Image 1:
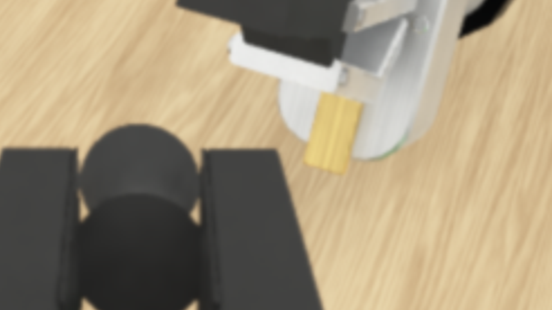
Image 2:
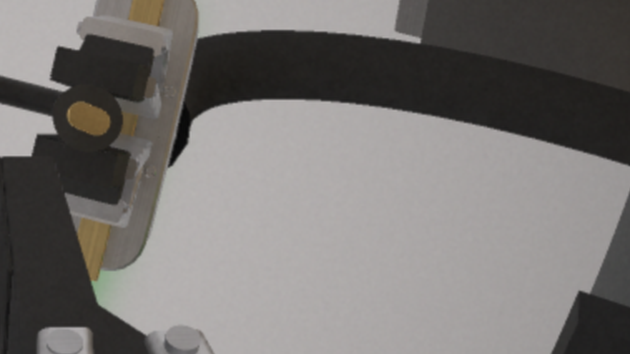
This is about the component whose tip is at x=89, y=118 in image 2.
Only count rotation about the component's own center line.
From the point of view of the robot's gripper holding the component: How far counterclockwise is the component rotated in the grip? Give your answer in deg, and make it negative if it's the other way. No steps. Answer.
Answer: +10
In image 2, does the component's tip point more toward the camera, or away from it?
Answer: Toward
